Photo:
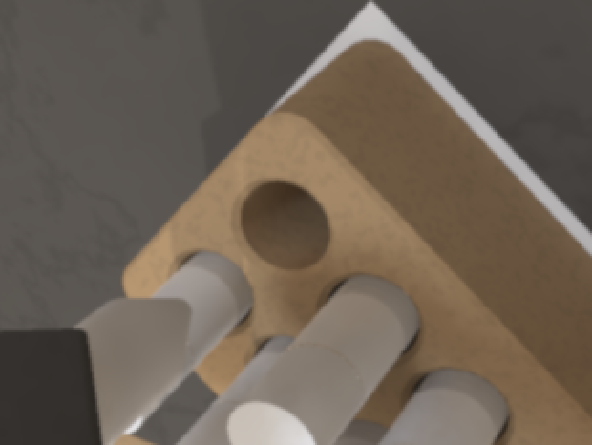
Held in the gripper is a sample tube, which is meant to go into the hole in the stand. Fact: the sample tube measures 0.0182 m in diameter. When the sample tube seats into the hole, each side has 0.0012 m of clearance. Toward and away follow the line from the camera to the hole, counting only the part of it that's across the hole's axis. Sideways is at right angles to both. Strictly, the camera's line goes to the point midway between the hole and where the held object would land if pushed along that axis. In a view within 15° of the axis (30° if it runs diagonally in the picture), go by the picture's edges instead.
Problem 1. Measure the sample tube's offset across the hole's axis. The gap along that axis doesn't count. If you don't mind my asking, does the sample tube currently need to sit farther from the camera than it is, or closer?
farther
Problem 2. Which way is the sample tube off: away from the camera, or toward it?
toward
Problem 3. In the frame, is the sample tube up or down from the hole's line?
It's up from the line in the frame.
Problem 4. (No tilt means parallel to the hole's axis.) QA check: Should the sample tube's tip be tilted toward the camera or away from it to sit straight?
The tip should be tilted 9° toward the camera.
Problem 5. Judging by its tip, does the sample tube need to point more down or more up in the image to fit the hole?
up
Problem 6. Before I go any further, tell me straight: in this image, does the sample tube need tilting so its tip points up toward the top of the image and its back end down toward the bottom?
Yes
